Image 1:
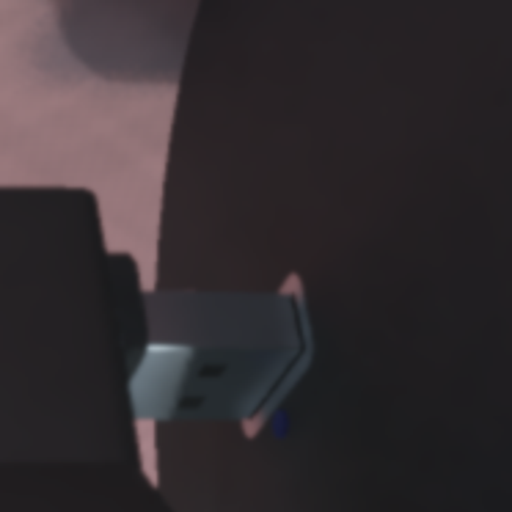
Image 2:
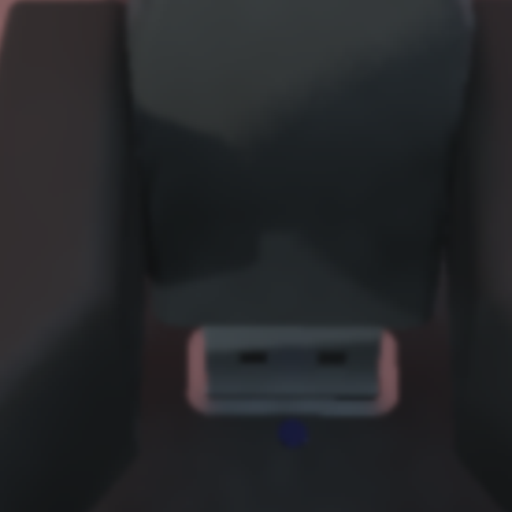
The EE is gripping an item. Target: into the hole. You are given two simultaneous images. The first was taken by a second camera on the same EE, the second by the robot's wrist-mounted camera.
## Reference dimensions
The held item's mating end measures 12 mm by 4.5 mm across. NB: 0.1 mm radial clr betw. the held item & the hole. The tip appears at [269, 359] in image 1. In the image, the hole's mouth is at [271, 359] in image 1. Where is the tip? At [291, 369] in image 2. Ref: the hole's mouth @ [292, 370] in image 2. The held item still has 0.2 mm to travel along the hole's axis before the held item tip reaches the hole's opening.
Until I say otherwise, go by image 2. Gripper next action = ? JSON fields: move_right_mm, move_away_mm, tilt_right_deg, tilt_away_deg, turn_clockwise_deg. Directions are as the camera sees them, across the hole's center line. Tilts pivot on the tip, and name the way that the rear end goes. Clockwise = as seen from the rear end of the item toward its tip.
{"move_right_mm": 0.1, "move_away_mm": 0.0, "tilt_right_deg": 0, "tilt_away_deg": 0, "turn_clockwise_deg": 0}
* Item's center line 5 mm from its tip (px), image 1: [205, 358]
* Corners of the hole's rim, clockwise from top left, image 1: [294, 289], [306, 349], [249, 423], [240, 367]
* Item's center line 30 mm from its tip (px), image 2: [297, 118]
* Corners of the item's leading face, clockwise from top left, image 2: [207, 341], [376, 342], [377, 397], [205, 396]
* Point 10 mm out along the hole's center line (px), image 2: [294, 297]
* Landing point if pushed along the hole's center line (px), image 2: [291, 370]
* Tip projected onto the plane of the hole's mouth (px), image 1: [271, 359]
